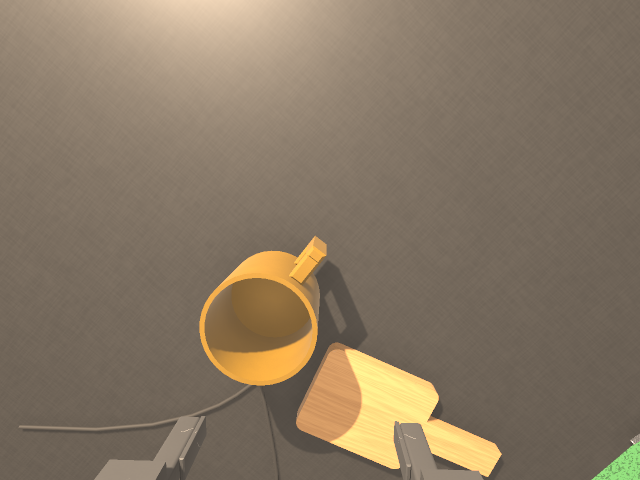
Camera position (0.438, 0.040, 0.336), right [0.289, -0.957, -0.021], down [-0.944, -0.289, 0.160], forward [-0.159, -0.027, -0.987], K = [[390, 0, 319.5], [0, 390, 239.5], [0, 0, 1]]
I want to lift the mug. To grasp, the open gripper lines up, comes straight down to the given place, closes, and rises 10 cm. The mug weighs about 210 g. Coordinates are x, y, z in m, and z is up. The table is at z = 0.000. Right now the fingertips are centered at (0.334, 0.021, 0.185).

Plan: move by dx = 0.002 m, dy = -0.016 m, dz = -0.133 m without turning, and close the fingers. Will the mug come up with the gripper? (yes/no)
yes

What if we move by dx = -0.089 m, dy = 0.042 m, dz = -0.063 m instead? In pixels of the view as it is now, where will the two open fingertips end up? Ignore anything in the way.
(138, 466) and (266, 470)
